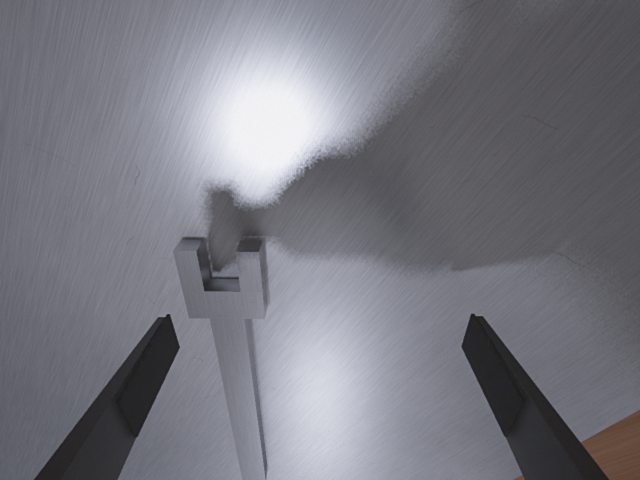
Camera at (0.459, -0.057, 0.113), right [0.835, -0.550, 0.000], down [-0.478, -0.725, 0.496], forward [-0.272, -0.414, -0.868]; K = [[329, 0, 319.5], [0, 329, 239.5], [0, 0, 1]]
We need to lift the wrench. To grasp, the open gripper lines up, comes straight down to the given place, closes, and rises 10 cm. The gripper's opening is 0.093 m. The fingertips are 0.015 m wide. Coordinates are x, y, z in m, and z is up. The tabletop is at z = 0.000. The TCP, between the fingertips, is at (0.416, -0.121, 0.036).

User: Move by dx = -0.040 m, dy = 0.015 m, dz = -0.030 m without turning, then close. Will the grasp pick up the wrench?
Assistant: Yes

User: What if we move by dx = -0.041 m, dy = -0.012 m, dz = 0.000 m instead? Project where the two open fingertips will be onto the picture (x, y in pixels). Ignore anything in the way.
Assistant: (120, 394) and (372, 394)

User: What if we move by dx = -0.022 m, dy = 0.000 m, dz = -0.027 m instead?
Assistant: (162, 304) and (389, 304)

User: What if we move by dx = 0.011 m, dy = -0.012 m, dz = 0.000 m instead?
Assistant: (226, 338) and (512, 338)

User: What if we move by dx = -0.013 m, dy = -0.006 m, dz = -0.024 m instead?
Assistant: (185, 308) and (417, 308)
